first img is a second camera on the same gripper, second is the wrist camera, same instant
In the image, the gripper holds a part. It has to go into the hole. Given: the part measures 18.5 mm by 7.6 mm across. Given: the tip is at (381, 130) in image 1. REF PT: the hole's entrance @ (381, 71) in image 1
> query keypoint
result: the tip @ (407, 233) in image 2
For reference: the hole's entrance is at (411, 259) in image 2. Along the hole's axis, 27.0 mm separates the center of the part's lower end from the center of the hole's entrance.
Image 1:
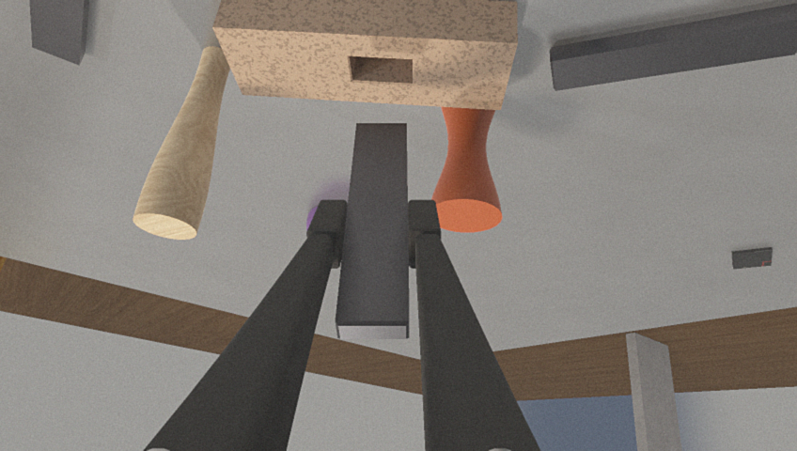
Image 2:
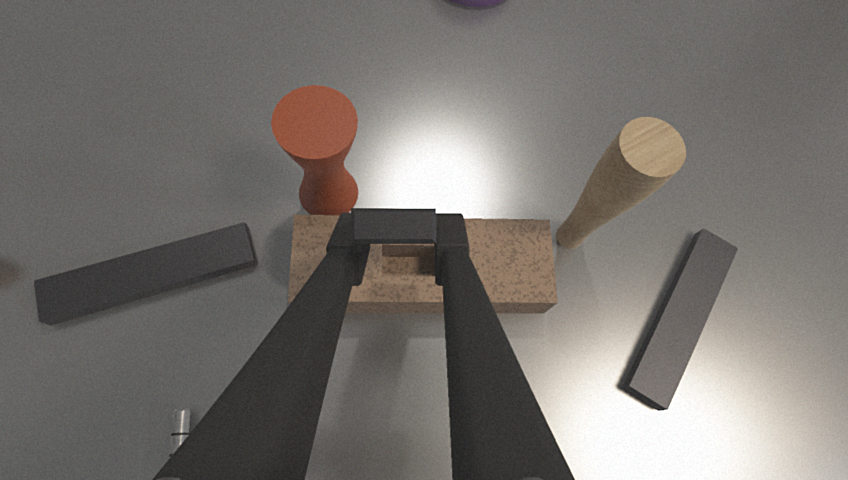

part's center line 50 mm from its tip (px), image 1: (377, 224)
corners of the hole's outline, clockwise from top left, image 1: (348, 57), (412, 60), (412, 84), (352, 81)
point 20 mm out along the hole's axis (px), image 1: (376, 112)
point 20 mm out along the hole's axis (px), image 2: (414, 243)
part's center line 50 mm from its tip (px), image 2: (401, 230)
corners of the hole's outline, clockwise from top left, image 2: (382, 244), (439, 244), (440, 275), (381, 274)
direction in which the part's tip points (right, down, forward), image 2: [0.00, 0.01, 1.00]
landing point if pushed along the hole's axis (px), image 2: (404, 256)
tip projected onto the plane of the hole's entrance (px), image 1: (388, 74)

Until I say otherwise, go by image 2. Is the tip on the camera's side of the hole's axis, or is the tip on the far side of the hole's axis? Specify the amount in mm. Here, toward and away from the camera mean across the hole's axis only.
far side, 1 mm

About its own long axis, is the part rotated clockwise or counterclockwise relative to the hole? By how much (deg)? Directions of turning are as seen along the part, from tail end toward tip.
0°

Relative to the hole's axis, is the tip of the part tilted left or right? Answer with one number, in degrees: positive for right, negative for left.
2

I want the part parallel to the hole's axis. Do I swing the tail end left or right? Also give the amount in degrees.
right, 2°

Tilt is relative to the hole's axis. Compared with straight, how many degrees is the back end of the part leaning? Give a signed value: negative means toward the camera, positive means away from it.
-20°

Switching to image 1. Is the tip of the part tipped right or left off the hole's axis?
left

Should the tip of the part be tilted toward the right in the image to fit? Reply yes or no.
yes
